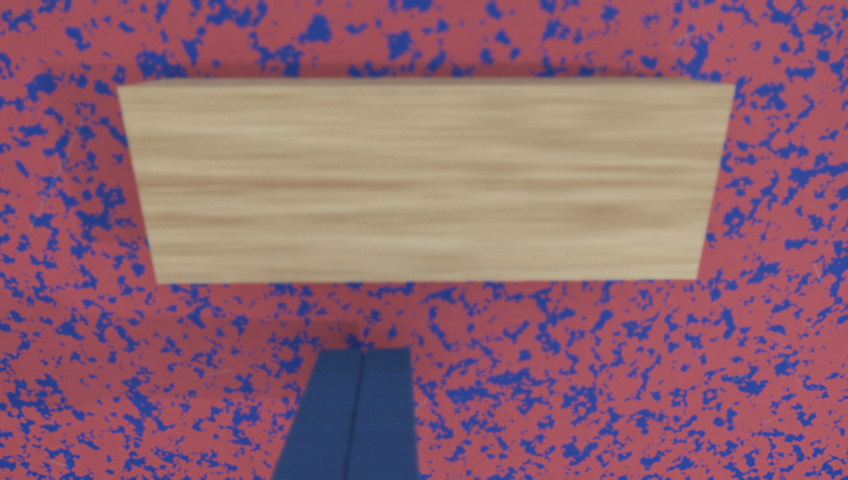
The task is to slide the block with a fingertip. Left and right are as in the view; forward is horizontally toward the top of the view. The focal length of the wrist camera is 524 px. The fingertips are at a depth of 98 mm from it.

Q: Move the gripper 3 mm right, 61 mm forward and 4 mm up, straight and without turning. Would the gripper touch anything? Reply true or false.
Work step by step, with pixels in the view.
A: Path of the gripper's tip: (367, 388) to (368, 35)
Height above the table: 9 mm to 13 mm
After 18 mm, a finger hits the block at (412, 278).
Answer: true

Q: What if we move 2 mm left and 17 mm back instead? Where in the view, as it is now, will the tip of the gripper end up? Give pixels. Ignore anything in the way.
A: (358, 458)

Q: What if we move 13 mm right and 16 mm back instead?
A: (438, 453)

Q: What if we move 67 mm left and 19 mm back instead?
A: (31, 472)
